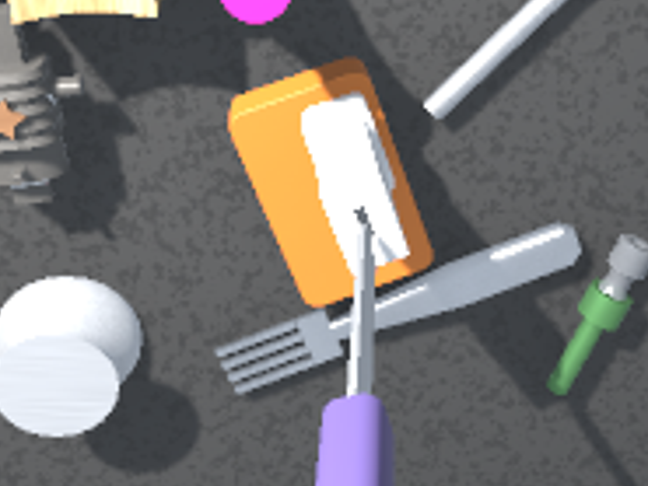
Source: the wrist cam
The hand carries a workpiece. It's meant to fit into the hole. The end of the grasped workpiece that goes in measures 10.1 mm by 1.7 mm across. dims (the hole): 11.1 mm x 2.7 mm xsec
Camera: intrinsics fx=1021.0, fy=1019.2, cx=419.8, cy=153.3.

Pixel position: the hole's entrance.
[366, 226]

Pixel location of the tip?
[367, 232]

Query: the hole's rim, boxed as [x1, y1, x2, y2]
[353, 206, 378, 247]

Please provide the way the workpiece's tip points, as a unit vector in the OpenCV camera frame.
[-0.02, -0.44, 0.90]

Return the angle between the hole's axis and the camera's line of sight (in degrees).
27.9 degrees

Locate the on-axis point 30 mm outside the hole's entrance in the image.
[381, 289]

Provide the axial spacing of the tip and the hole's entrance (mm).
3 mm

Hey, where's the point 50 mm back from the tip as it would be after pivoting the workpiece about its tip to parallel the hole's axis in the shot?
[395, 349]

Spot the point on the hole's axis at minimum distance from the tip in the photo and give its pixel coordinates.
[367, 232]

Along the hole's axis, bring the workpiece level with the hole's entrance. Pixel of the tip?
[366, 227]

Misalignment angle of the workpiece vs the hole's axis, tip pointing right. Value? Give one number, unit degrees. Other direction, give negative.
8.1

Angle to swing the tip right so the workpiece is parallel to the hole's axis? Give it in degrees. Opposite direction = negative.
-8.1

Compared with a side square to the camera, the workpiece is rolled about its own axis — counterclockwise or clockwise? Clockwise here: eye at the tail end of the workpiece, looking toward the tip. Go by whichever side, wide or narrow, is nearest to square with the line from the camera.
counterclockwise
